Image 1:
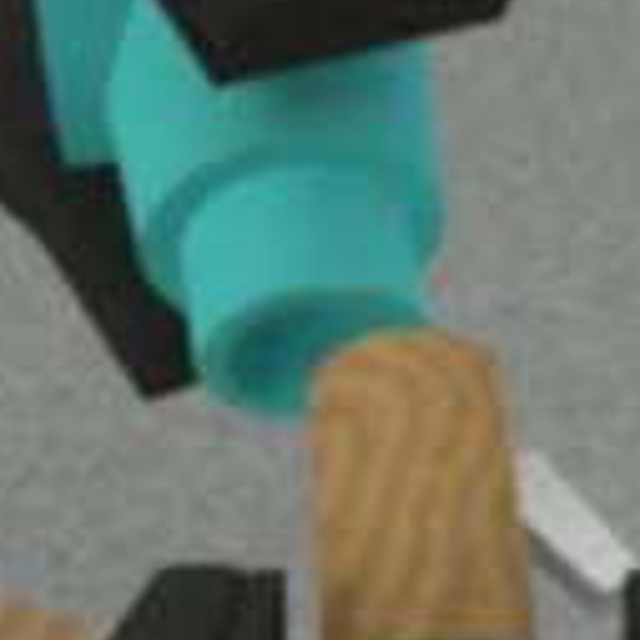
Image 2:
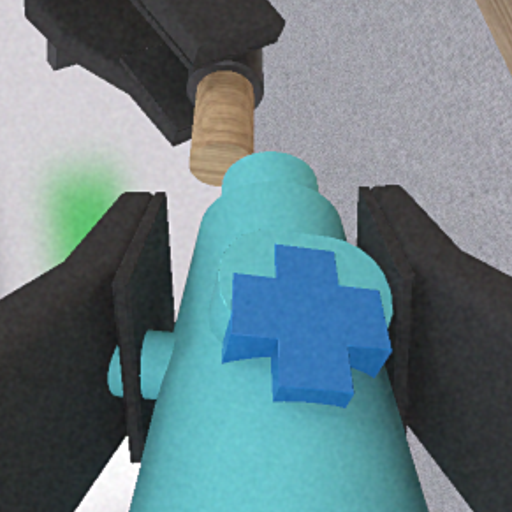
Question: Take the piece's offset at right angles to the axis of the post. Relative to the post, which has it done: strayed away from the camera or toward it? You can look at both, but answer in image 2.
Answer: toward
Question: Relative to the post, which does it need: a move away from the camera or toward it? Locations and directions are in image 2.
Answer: away
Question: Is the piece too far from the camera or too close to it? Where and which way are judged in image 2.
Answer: Too close to the camera, by 4 mm.
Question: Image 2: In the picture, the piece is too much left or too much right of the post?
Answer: Too much right
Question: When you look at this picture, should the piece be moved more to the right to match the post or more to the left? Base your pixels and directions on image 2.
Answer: left
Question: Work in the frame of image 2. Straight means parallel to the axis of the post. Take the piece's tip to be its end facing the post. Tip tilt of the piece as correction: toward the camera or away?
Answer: As correction, the tip should be tilted 6° toward the camera.
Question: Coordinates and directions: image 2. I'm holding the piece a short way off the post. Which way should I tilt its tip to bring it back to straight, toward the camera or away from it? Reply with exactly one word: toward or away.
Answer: toward
